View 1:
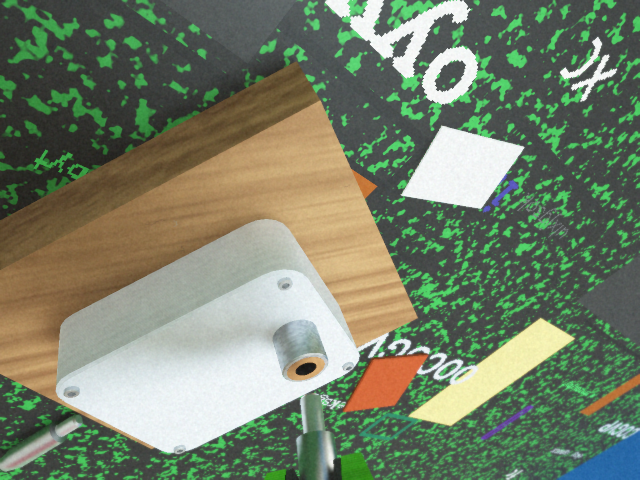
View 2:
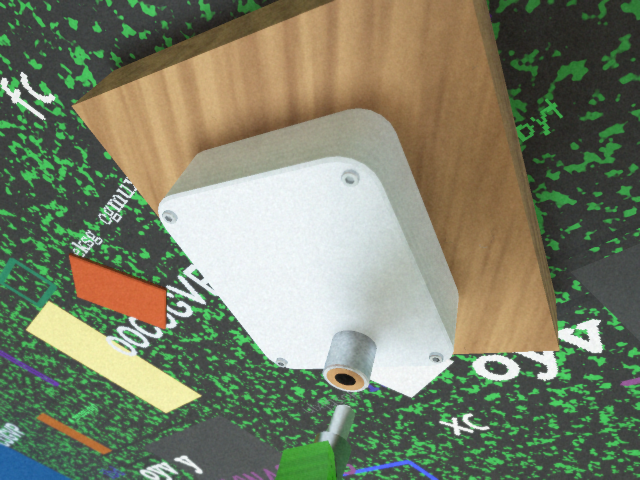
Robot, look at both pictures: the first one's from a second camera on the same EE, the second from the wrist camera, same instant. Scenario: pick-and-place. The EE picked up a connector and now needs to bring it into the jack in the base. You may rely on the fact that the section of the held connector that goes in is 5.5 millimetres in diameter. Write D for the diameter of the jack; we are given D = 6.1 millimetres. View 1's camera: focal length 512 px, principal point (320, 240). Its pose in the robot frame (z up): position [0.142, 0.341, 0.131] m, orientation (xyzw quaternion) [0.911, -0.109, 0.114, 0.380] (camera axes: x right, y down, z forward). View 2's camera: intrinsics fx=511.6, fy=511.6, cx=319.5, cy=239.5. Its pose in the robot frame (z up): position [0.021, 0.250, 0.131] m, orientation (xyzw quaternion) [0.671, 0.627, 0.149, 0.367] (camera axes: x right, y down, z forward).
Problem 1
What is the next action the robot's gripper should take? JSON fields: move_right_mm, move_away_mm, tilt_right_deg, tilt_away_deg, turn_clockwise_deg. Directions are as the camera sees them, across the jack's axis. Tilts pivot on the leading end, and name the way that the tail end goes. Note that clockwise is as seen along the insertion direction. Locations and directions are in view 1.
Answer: {"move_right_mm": 1.1, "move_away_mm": 2.7, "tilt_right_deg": 10, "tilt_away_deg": -3, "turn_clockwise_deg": 0}
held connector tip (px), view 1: (310, 396)
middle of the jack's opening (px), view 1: (306, 368)
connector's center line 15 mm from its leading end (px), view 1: (317, 454)
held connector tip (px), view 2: (346, 409)
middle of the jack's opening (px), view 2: (345, 379)
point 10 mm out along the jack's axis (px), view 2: (336, 411)
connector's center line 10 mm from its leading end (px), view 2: (334, 441)
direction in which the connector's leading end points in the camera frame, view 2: [0.34, -0.53, 0.78]
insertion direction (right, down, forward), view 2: [0.26, -0.68, 0.69]
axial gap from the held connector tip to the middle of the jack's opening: 9.6 mm
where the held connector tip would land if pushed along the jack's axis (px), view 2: (354, 378)
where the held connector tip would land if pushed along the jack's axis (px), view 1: (300, 365)
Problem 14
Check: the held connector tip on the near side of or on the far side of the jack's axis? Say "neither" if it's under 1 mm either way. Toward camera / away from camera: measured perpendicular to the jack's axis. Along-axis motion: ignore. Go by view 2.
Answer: near side
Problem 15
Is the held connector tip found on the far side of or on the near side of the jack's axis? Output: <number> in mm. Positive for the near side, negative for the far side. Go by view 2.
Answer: +1.8
